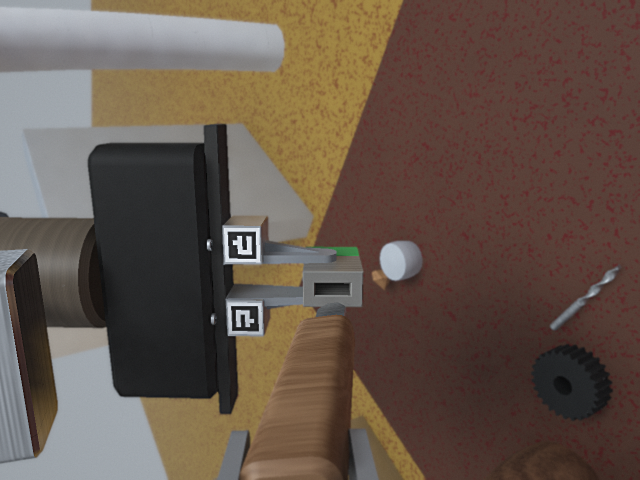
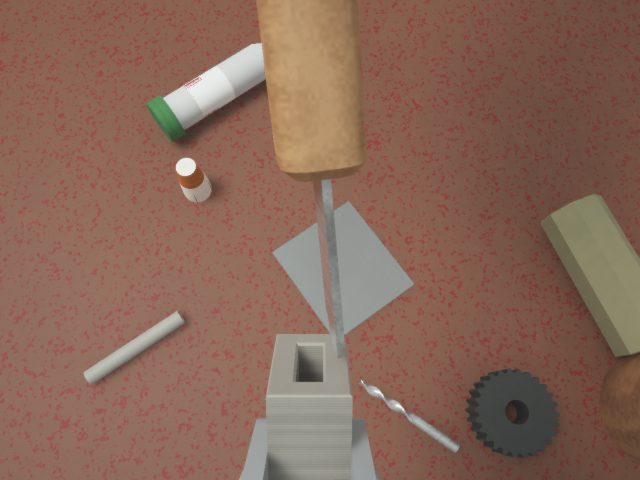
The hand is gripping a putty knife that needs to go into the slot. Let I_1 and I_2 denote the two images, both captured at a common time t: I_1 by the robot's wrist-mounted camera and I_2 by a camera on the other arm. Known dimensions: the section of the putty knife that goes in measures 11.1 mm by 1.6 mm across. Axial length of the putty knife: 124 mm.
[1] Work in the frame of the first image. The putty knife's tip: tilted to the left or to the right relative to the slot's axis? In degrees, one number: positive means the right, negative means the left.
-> 4
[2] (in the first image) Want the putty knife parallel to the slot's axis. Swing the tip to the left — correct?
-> Yes
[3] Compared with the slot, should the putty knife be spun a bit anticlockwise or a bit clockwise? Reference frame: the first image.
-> clockwise
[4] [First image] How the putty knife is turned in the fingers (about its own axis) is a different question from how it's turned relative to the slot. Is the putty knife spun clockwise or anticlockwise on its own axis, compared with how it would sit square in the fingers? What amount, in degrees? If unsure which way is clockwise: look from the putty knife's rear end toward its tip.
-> Anticlockwise, 8°
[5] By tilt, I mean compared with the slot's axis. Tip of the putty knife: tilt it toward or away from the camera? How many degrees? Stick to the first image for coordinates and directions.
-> Toward, 6°
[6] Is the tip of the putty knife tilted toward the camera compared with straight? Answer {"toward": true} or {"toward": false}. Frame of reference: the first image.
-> {"toward": false}
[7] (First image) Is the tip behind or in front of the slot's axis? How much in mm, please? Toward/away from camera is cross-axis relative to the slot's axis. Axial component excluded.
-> Behind, 6 mm
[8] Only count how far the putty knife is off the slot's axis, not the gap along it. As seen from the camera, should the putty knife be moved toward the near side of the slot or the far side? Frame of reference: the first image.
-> near
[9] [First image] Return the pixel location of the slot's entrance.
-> (332, 289)
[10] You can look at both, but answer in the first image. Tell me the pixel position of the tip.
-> (332, 303)
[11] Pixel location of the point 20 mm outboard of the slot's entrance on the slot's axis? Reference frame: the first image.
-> (334, 307)
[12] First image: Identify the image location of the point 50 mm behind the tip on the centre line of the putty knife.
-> (323, 348)
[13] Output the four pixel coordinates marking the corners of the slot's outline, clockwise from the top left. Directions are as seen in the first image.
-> (315, 283), (350, 283), (350, 295), (315, 295)
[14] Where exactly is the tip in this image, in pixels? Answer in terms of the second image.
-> (337, 352)
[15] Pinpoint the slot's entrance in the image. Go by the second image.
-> (310, 360)
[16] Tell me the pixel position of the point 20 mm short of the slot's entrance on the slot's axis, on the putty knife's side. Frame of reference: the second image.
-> (309, 267)
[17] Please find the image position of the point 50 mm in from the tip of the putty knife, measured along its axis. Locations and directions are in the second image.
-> (313, 97)
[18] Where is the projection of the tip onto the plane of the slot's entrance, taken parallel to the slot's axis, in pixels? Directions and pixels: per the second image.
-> (337, 360)
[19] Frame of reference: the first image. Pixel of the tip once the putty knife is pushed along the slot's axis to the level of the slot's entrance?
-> (332, 302)
